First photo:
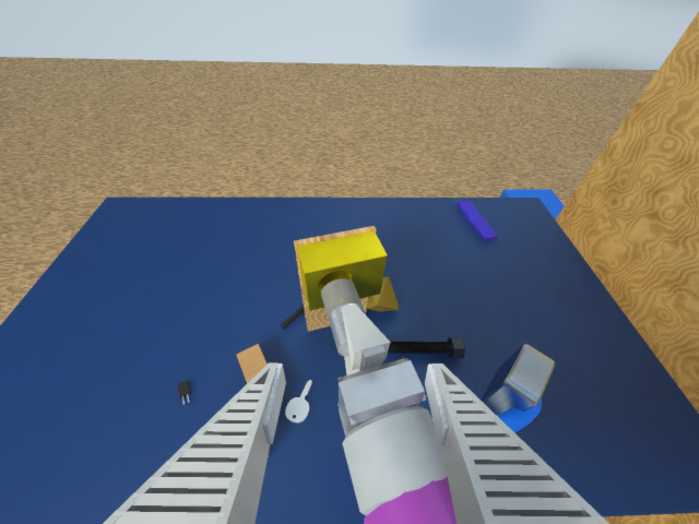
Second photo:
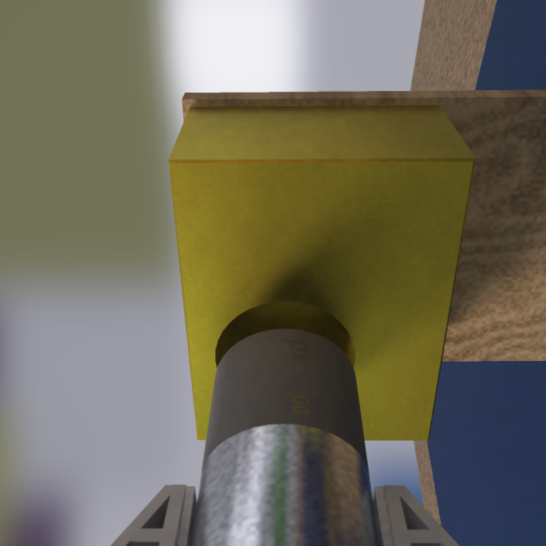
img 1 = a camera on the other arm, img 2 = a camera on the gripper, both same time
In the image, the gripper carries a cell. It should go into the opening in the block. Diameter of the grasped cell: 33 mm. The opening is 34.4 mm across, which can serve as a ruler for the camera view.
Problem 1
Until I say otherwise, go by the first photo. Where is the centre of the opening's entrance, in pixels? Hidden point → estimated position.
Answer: (335, 282)
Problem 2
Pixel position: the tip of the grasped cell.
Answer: (337, 289)
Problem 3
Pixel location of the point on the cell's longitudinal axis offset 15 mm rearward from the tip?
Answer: (342, 302)
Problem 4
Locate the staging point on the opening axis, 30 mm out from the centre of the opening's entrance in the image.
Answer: (344, 307)
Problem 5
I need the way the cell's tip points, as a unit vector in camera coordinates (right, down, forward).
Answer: [-0.29, -0.71, 0.64]
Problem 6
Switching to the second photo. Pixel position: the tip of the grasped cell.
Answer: (285, 384)
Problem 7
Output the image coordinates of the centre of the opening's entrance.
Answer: (285, 359)
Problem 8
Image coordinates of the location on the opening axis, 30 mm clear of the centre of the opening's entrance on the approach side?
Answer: (285, 452)
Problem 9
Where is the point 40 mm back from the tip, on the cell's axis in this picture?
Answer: (284, 534)
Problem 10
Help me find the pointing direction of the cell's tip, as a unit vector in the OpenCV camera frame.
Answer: [0.02, -0.53, 0.85]
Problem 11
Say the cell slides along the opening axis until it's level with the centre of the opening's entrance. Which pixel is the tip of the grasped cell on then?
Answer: (285, 359)
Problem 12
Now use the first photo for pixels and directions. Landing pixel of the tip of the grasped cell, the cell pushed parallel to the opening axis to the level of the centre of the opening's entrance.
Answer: (335, 282)
